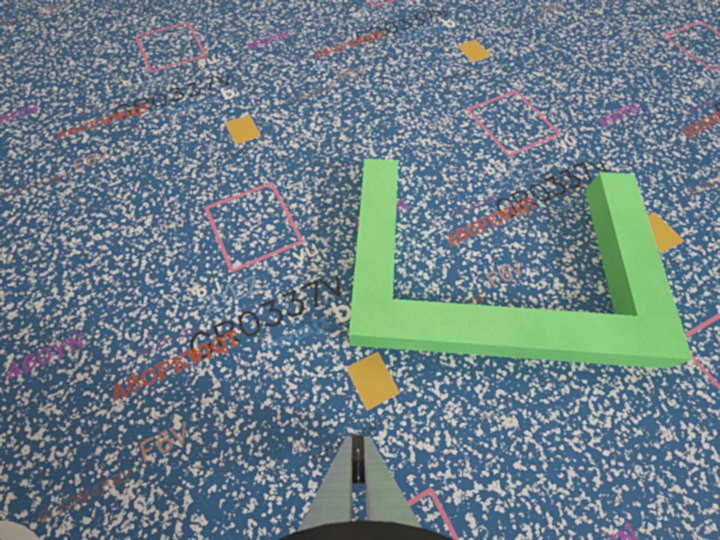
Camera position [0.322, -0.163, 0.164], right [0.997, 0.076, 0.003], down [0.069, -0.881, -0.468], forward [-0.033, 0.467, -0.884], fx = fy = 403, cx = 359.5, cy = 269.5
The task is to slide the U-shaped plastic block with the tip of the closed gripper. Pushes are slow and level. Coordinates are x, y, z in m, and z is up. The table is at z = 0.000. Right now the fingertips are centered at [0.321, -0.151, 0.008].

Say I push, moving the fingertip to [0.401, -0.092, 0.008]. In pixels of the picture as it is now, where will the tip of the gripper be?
[561, 309]

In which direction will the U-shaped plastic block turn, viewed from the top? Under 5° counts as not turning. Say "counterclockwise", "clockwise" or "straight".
counterclockwise

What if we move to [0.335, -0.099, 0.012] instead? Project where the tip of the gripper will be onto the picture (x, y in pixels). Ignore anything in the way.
[403, 309]

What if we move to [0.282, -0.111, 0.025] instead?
[262, 314]
